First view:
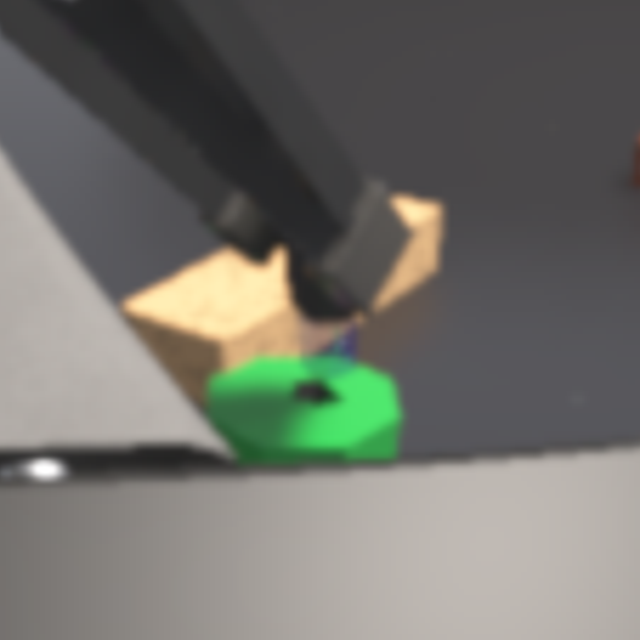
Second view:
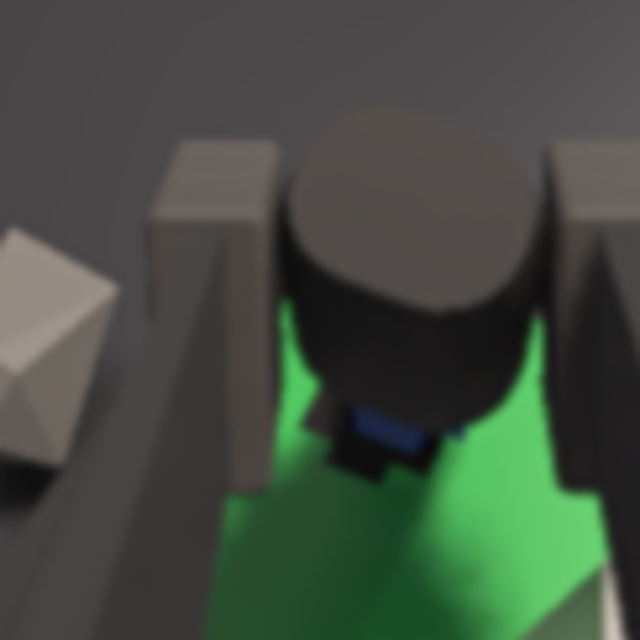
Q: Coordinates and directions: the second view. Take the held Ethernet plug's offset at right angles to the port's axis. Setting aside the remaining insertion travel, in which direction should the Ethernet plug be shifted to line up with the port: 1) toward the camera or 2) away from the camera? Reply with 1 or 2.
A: 2
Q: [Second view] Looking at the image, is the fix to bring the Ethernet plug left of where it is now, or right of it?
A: The fix is to bring it left.
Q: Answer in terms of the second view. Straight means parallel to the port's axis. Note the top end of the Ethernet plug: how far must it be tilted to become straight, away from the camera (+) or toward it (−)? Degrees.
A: 11.5°
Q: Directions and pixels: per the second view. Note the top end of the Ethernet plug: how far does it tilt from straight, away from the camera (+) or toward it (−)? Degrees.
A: -11.5°
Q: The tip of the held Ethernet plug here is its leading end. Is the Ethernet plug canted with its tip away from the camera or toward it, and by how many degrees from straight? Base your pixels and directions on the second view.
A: Tip away from the camera, 11.5°
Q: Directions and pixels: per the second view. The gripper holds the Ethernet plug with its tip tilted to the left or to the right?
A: The tip is tilted to the left.
